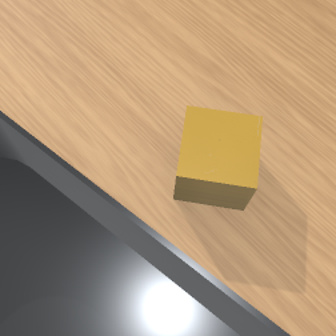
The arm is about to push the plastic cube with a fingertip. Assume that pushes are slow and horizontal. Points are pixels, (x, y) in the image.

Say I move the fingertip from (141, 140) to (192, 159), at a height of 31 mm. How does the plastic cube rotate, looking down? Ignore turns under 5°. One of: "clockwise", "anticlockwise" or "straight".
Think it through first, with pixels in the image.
In the image, it goes mostly right.
The center of mass is at (215, 159). Projected to the push's height, it's at (218, 150).
The push's line passes below the center of mass.
Pushing right, below the center of mass, turns it counterclockwise.
Answer: anticlockwise
